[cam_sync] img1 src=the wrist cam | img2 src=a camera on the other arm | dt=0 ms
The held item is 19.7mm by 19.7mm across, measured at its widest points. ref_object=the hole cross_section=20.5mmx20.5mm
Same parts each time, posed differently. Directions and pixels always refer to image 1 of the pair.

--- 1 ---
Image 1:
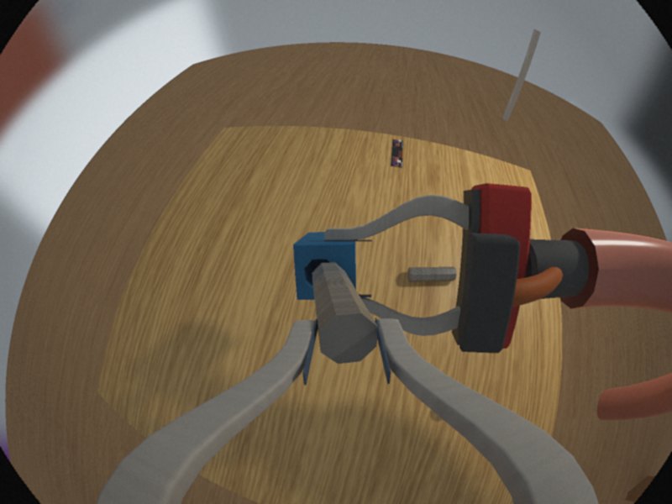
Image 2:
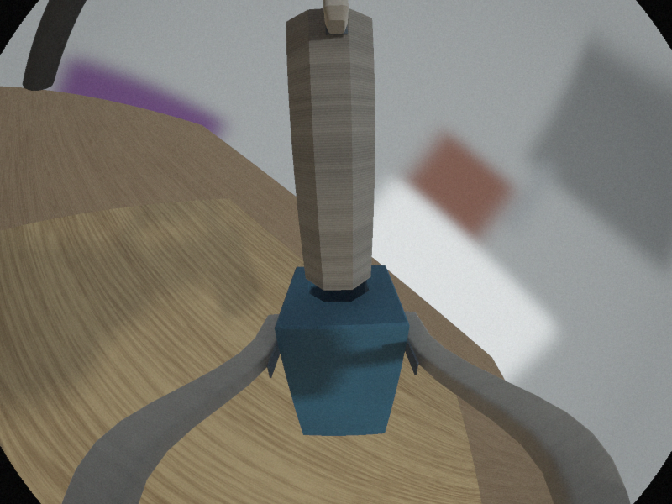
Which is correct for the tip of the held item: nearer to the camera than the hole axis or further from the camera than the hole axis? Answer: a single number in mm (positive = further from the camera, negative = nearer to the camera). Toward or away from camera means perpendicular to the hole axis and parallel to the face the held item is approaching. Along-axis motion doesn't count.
-2.0

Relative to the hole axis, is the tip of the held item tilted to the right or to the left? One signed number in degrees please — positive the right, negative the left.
-8.7
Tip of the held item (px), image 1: [328, 278]
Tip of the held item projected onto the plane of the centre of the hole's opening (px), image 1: [329, 274]

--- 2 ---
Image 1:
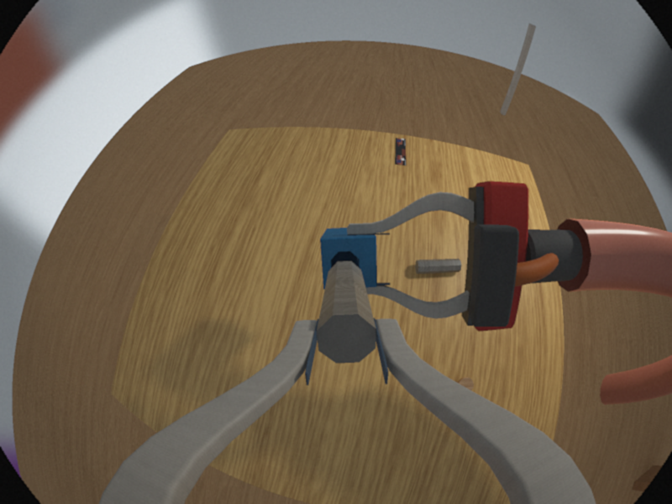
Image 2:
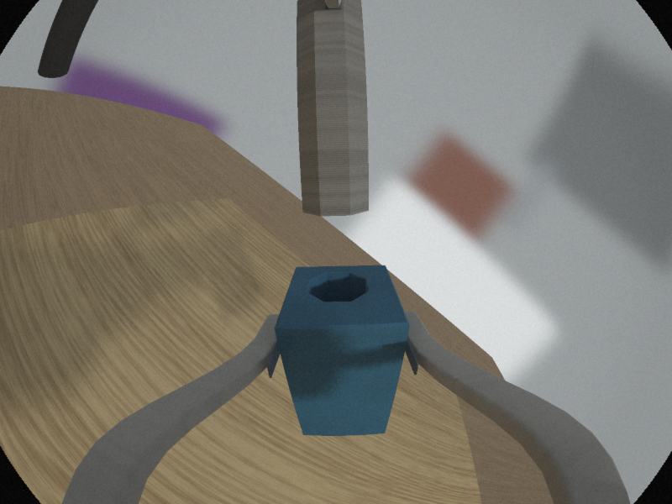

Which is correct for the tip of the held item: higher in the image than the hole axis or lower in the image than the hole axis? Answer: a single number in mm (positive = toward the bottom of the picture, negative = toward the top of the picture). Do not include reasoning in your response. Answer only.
0.0

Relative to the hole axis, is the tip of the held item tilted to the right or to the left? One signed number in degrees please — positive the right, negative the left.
-0.3
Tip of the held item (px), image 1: [345, 277]
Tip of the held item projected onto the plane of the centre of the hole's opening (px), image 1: [344, 265]

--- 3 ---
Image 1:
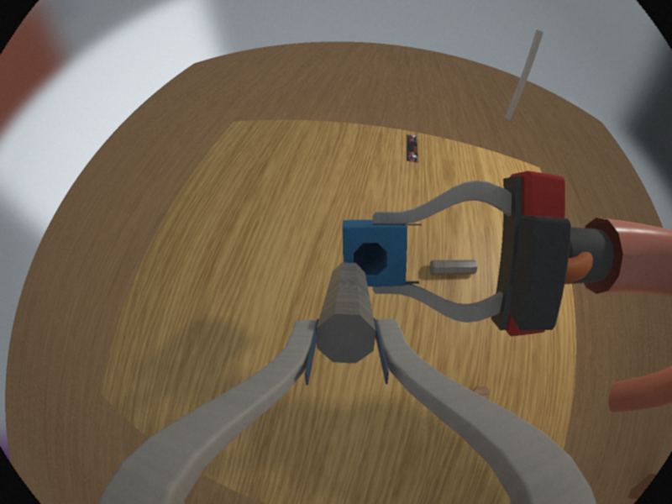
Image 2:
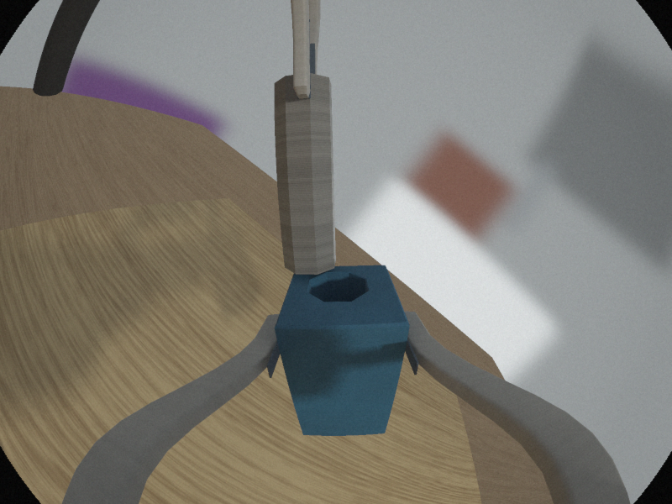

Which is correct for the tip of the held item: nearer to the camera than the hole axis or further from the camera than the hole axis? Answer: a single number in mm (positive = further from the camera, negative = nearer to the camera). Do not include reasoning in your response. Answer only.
7.7

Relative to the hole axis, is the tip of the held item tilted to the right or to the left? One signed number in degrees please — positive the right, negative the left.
1.5
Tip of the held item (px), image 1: [348, 278]
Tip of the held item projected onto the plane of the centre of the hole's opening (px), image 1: [348, 277]

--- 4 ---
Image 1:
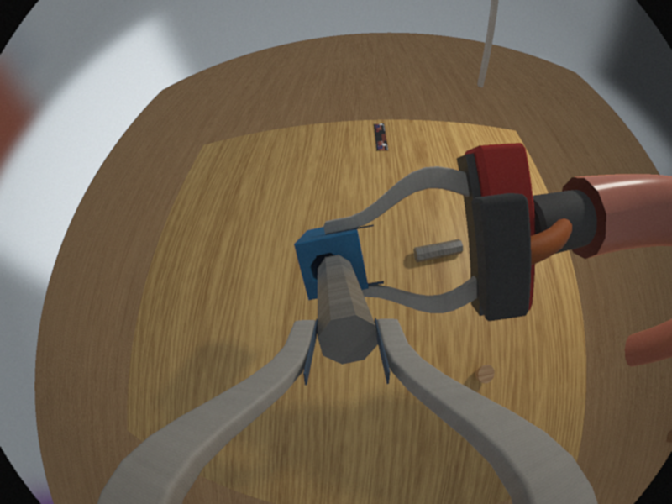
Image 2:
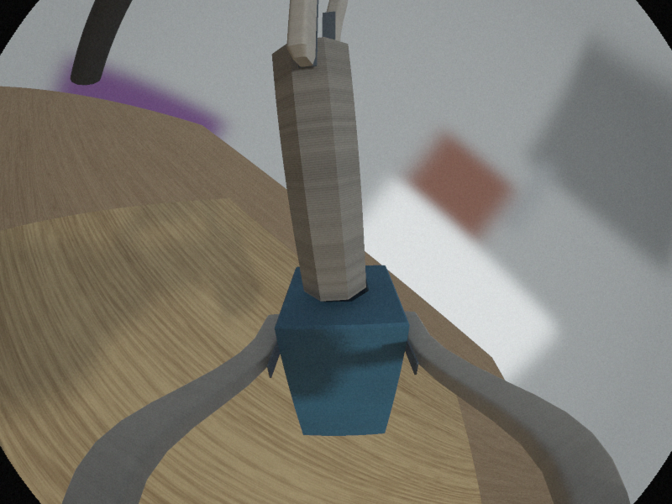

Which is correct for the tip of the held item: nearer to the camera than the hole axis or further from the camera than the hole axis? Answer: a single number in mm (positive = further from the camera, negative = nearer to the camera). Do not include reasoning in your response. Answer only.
-0.6

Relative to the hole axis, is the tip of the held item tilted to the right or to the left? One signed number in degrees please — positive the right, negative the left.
-4.3
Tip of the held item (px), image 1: [335, 271]
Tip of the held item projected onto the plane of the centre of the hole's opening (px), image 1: [335, 269]
